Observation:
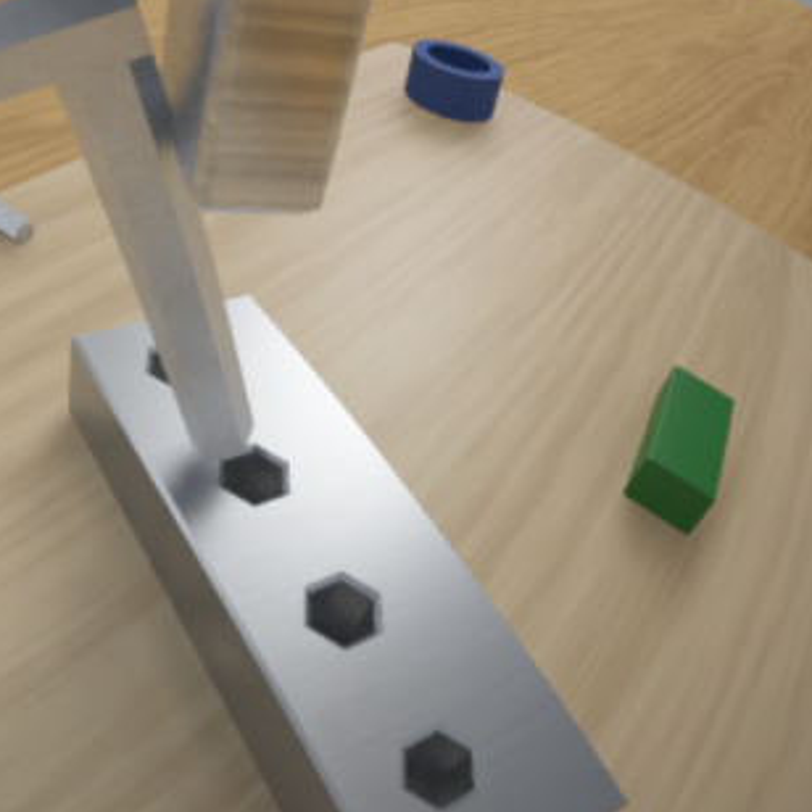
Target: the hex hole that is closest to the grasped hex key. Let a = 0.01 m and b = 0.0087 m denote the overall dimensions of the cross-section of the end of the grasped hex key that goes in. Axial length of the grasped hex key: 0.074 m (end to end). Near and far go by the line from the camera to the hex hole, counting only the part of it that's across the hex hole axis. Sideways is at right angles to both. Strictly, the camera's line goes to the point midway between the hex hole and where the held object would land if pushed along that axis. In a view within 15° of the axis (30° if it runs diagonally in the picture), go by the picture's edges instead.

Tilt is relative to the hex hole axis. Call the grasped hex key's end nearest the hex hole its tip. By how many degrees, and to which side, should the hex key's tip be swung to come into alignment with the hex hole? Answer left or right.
16 degrees, left
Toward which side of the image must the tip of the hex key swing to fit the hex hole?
Left
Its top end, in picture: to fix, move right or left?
right
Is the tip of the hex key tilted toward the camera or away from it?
away
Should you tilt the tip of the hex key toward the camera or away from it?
toward
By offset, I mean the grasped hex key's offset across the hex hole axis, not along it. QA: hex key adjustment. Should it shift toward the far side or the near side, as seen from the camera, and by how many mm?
Near side, 3.1 mm
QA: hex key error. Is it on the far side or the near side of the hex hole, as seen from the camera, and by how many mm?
Far side, 3.1 mm
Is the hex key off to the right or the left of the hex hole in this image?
The left
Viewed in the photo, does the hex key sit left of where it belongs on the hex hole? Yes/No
Yes
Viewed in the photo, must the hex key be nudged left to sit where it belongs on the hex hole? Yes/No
No
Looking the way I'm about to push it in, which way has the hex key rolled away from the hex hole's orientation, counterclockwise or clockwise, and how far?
Clockwise, 18°.
